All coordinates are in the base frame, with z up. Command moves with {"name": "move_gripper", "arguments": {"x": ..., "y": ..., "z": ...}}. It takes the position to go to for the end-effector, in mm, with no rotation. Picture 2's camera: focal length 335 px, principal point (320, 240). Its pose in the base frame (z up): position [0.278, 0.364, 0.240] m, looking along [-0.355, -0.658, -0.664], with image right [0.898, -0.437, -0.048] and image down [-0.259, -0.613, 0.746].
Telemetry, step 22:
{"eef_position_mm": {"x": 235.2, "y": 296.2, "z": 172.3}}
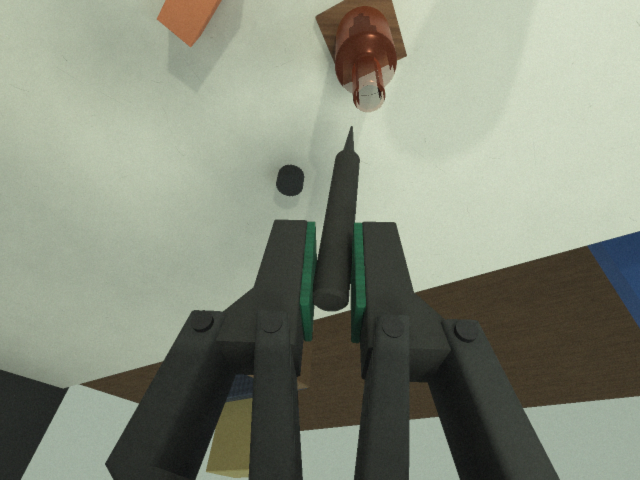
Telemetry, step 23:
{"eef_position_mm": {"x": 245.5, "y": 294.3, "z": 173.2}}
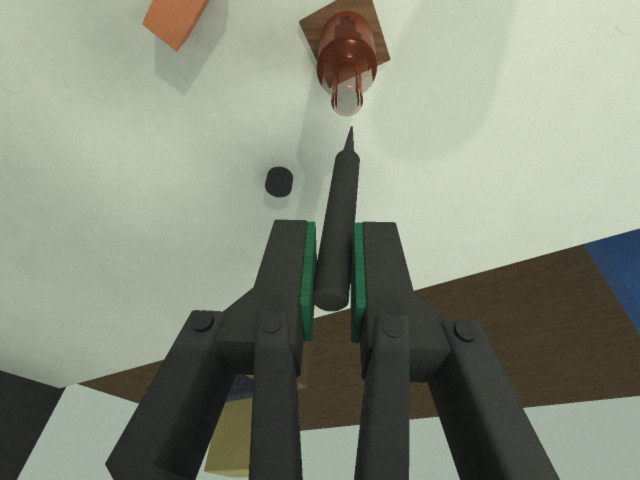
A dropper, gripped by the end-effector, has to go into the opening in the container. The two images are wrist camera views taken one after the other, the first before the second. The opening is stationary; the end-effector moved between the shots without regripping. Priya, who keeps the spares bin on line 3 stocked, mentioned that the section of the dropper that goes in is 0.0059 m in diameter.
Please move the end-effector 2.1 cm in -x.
{"name": "move_gripper", "arguments": {"x": 224.5, "y": 294.3, "z": 173.2}}

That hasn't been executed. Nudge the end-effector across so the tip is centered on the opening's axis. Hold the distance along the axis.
{"name": "move_gripper", "arguments": {"x": 246.3, "y": 301.9, "z": 173.2}}
